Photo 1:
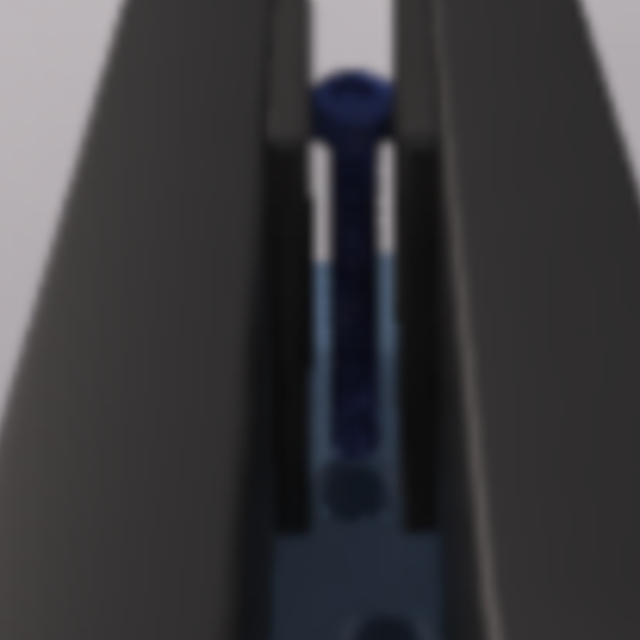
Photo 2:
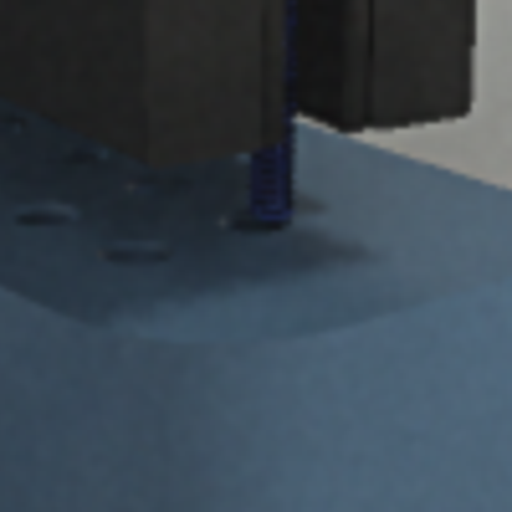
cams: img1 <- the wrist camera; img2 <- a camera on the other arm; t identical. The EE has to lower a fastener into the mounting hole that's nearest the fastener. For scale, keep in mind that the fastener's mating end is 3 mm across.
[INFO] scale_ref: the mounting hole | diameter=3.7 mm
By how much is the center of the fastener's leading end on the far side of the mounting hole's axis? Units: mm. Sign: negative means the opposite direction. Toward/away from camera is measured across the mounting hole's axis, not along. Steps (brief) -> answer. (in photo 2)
Photo 2: leading end at (271, 213), mounting hole at (255, 221)
Photo 1: leading end at (355, 440), mounting hole at (355, 486)
Let g be the gap along the axis, d the offset away from photo 2's camera, and s the offset to the right in photo 2
s ≈ 1.0 mm
In photo 2 it looks 0.5 mm out along the axis: 0.95 g + 0.31 d = 0.5
In photo 1 it looks 2.2 mm out along the axis: 0.69 g - 0.61 d + 0.38 s = 2.2
Solving: g = 1.1 mm, d = -1.7 mm
=> -1.7
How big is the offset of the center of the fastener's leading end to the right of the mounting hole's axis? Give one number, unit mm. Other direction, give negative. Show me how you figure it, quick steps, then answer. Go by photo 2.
Leading end at (271, 213), mounting hole at (255, 221)
Gap along the axis ≈ 1.1 mm
Pushed straight in, it lands at (271, 229)
Its miss has a component of 16.0 px right
Scale that way ≈ 15.94 px/mm
Offset = 16.0 / 15.94 = 1.0 mm
=> 1.0
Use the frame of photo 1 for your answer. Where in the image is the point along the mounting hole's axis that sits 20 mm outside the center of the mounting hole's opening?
(352, 177)
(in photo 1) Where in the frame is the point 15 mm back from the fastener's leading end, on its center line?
(353, 214)
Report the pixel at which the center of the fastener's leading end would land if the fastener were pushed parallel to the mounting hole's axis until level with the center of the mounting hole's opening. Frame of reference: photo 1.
(355, 456)
